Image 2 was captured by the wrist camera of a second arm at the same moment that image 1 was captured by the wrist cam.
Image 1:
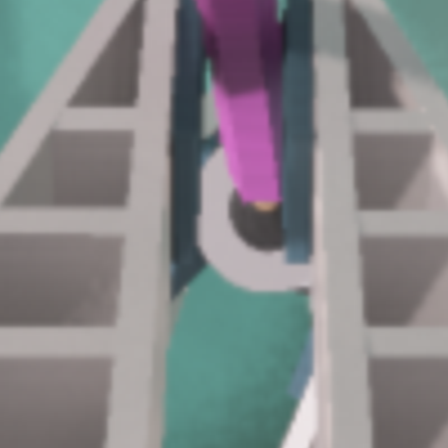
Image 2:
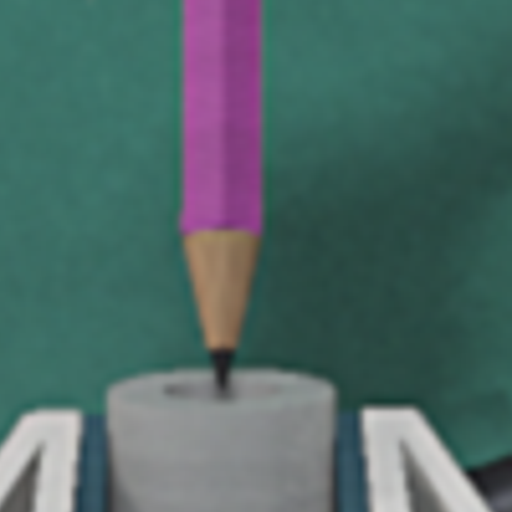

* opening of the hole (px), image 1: (268, 209)
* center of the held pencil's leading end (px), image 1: (268, 210)
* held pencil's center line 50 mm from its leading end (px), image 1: (240, 21)
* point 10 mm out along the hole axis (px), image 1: (245, 210)
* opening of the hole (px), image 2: (221, 389)
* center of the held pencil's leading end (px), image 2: (222, 387)
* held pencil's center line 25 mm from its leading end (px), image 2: (222, 76)
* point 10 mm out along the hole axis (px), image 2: (221, 258)
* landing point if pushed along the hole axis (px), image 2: (222, 390)
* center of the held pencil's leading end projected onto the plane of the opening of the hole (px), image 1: (268, 210)
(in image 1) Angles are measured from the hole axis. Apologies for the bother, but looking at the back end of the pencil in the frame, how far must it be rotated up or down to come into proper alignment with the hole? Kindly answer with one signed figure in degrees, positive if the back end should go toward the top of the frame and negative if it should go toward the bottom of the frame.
-18.9°
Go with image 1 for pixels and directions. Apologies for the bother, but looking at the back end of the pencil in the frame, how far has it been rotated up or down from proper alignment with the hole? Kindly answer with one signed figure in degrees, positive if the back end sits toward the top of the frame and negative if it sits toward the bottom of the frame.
+18.9°
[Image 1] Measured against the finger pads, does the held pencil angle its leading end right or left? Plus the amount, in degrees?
right, 3.6°
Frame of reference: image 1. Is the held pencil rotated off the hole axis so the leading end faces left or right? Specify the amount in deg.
left, 10.0°
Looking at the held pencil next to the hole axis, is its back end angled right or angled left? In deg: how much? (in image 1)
right, 10.0°
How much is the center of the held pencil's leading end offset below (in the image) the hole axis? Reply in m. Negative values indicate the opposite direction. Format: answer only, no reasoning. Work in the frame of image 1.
0.000
